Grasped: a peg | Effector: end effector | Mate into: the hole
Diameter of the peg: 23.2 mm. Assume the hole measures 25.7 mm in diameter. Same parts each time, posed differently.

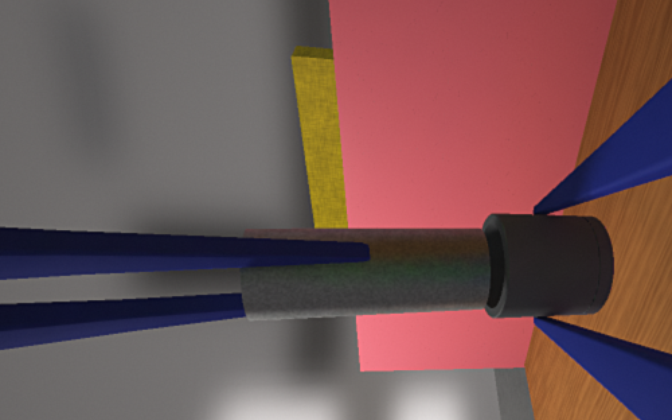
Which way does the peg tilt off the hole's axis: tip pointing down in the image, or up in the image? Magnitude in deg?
1 degree up

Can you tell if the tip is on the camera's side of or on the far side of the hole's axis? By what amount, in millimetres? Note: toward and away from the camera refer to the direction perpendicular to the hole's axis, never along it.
6.2 mm to the camera's side

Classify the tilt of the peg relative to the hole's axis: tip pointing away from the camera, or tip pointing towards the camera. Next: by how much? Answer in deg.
2 degrees towards
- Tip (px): (479, 269)

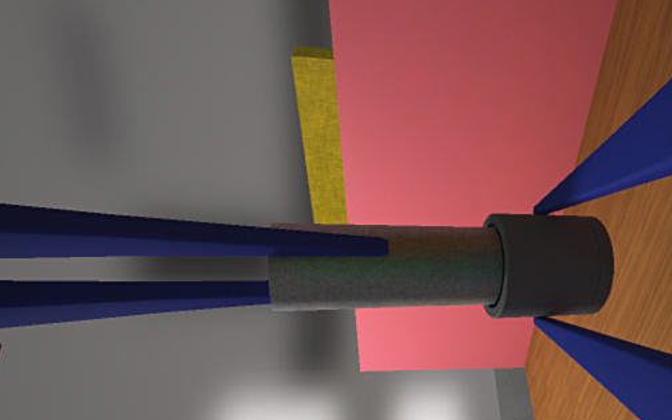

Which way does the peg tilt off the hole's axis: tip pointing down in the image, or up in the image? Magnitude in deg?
0 degrees

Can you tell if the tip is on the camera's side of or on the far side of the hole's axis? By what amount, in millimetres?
0.0 mm

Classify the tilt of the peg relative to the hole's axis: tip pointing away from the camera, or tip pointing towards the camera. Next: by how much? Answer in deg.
0 degrees
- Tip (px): (490, 265)

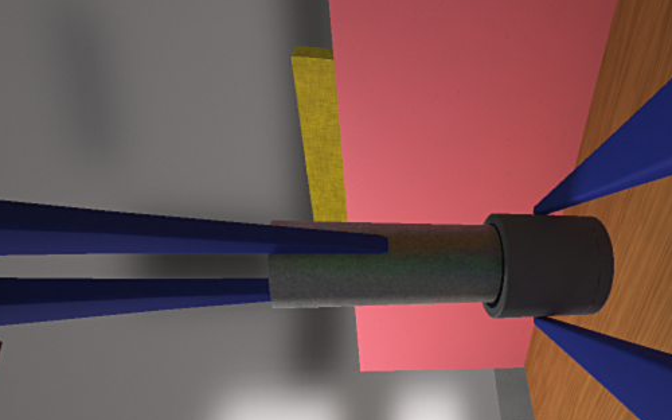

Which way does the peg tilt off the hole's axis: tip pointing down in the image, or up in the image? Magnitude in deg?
0 degrees

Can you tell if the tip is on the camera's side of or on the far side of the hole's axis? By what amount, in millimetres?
0.4 mm to the far side

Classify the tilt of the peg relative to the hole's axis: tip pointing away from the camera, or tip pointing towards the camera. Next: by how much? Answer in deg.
0 degrees
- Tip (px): (490, 263)

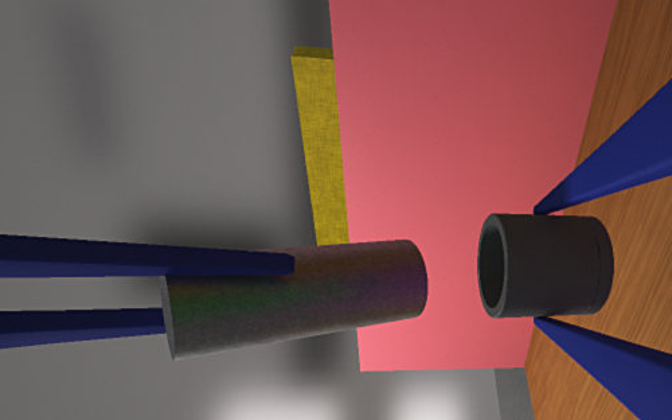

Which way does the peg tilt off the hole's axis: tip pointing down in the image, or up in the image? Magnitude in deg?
6 degrees up

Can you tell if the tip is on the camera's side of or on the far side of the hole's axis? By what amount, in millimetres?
4.2 mm to the far side

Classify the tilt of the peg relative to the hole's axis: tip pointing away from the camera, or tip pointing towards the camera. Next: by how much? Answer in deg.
18 degrees away
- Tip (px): (408, 278)
